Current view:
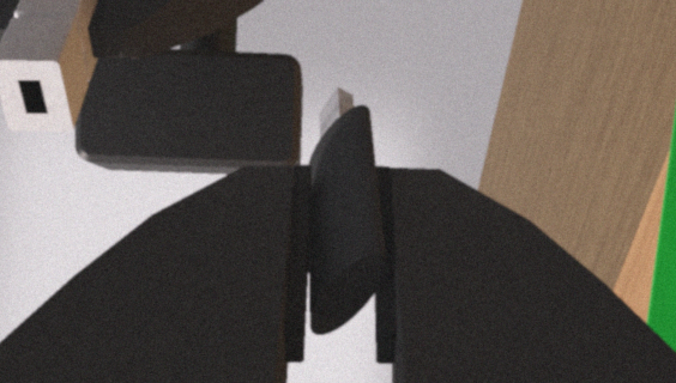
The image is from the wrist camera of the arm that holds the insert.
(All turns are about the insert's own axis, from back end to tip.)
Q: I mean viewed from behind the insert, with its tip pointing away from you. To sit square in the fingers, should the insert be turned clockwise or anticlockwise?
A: anticlockwise
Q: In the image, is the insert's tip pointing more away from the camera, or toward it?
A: away
